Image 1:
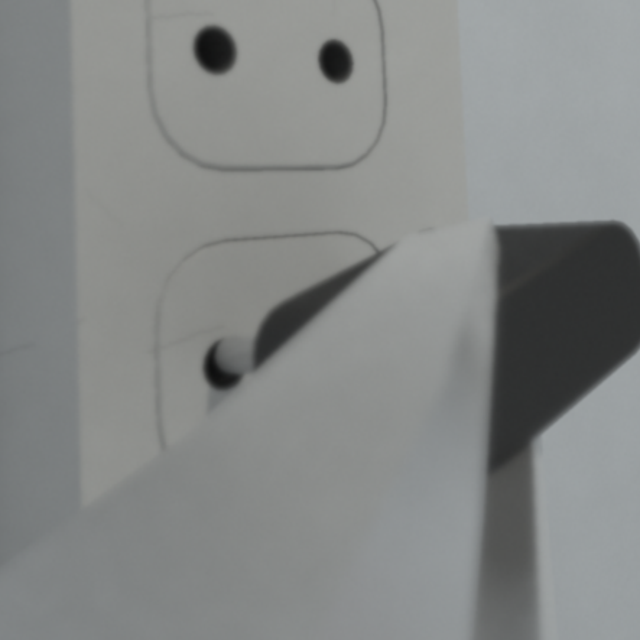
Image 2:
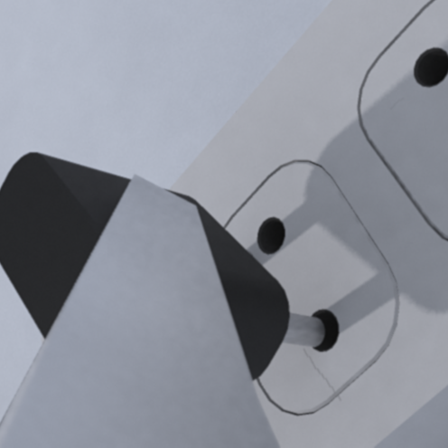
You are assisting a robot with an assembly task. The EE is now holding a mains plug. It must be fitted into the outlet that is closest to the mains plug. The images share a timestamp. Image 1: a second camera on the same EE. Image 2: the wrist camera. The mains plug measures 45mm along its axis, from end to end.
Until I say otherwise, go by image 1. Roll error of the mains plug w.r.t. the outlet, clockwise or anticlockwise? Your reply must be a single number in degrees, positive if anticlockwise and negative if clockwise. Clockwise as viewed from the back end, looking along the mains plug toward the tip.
16.8

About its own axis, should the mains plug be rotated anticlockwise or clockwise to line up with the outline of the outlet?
Clockwise

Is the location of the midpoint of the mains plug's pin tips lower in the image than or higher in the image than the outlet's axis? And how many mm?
3.9 mm higher

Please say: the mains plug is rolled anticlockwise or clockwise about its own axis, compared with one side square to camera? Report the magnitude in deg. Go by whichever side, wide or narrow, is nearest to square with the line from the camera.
25.6° anticlockwise
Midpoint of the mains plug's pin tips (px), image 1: (290, 321)
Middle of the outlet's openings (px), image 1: (289, 352)
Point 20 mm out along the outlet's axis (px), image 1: (398, 359)
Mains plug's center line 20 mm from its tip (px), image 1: (398, 325)
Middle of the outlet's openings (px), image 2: (295, 280)
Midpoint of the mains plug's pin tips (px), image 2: (279, 295)
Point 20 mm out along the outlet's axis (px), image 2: (205, 260)
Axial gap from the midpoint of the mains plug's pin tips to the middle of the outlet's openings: 0.2 mm
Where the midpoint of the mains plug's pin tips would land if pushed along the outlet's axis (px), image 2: (279, 295)
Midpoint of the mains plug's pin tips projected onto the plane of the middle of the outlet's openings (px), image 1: (289, 321)
